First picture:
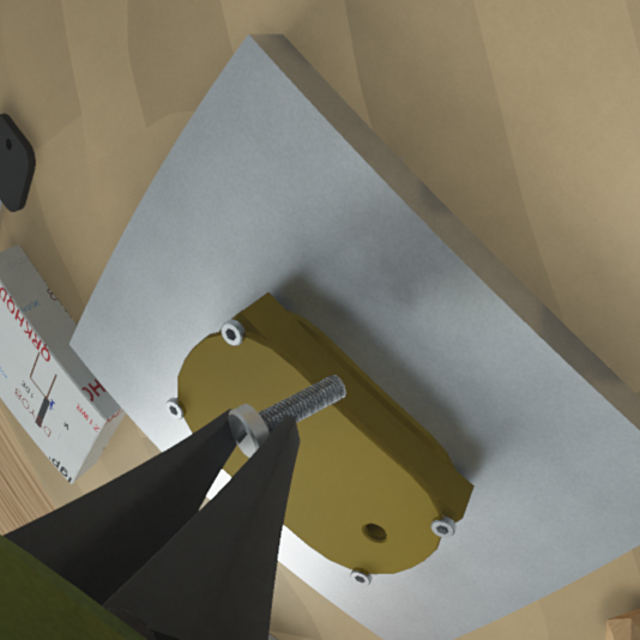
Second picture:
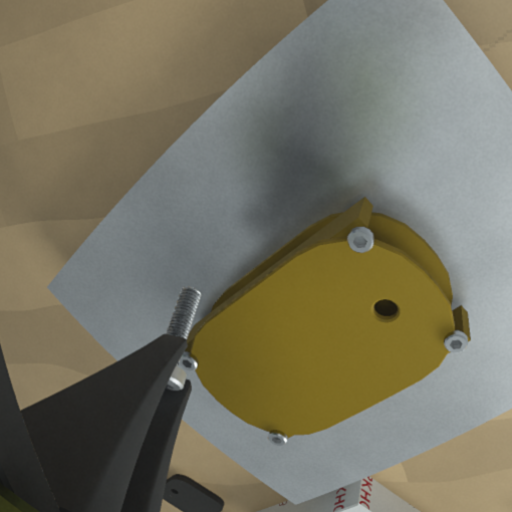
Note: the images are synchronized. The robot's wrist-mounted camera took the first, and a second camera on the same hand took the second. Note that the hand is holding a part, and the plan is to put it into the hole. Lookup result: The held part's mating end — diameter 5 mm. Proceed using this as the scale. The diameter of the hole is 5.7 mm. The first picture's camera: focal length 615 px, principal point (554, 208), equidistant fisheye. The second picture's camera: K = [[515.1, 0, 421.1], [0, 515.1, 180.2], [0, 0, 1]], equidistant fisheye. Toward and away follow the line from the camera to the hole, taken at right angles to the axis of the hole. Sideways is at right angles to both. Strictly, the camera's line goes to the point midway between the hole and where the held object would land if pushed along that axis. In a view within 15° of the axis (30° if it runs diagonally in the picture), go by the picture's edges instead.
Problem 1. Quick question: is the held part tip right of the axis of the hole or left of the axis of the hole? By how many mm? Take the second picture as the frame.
left, 42.0 mm

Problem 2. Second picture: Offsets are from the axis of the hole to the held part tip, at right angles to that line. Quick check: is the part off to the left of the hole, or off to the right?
It's off to the left.

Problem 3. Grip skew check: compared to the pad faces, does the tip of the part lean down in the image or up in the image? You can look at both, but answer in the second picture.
up

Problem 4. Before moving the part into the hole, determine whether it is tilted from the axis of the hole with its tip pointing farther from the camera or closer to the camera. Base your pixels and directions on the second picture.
closer

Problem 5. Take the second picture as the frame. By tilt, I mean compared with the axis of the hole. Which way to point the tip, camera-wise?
Away from the camera.
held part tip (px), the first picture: (338, 386)
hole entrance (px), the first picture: (374, 533)
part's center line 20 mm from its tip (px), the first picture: (254, 429)
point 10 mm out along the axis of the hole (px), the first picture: (360, 562)
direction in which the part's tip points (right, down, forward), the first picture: [0.52, -0.21, 0.83]
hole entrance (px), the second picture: (385, 310)
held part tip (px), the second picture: (191, 291)
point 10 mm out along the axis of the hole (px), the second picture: (381, 337)
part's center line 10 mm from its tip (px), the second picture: (178, 329)
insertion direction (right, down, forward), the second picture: [0.02, -0.35, 0.94]
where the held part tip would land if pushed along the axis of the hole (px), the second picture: (200, 280)
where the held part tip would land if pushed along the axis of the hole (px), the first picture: (348, 373)
